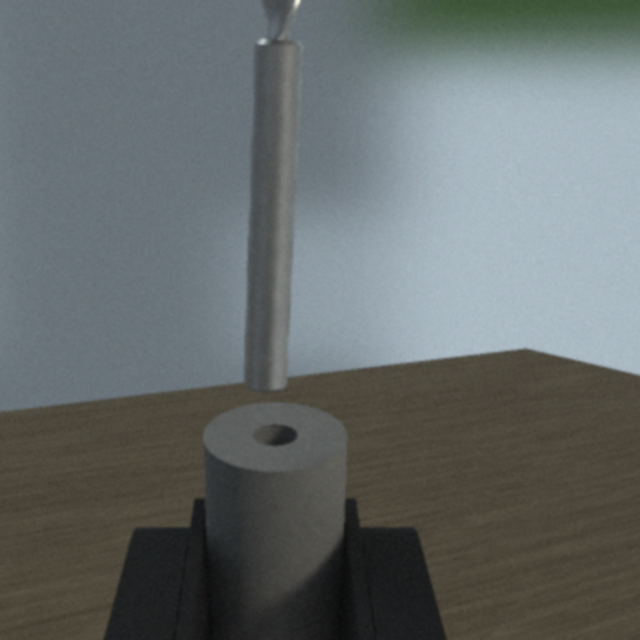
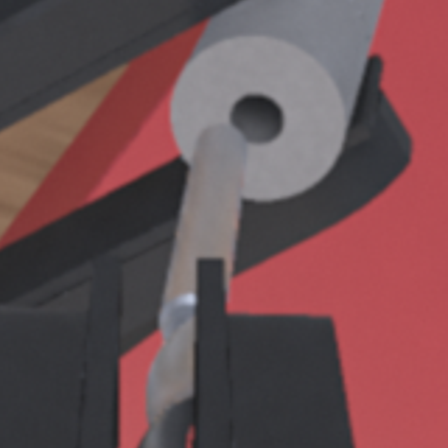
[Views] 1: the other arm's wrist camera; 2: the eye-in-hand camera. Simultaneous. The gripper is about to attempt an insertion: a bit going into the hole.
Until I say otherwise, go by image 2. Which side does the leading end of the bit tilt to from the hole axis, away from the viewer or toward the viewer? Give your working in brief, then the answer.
Leading end at (221, 146)
30 mm back along its center line: (178, 401)
If it were straight, that would be at (107, 407)
The difference has a component of 31.5 px toward the viewer
At about 19.66 px/mm, that's 31.5 / 19.66 = 1.6 mm
Its rear end leans asin(1.6 / 30) = 3° that way, so its leading end points away from the viewer
=> away

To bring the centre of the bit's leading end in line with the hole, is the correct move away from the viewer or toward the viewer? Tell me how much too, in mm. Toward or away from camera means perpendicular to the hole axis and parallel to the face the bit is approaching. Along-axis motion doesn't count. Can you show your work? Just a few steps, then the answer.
Image 2: leading end at (221, 146), hole at (257, 119)
Image 1: leading end at (265, 386), hole at (275, 434)
Let g be the gap along the axis, d the offset away from image 2's camera, and s the offset to the right in image 2
s ≈ -1.3 mm
In image 2 it looks 2.2 mm out along the axis: 0.4 g + 0.92 d + 0.01 s = 2.2
In image 1 it looks 3.4 mm out along the axis: 0.88 g - 0.38 d + 0.29 s = 3.4
Solving: g = 4.5 mm, d = 0.5 mm
=> 0.5 mm toward
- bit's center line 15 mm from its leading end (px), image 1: (273, 168)
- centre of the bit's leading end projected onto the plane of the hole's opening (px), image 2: (234, 118)
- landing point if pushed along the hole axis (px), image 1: (265, 442)

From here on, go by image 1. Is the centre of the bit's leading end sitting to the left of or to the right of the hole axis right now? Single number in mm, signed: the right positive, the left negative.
-0.7

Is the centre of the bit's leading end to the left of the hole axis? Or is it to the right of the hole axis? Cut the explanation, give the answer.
left
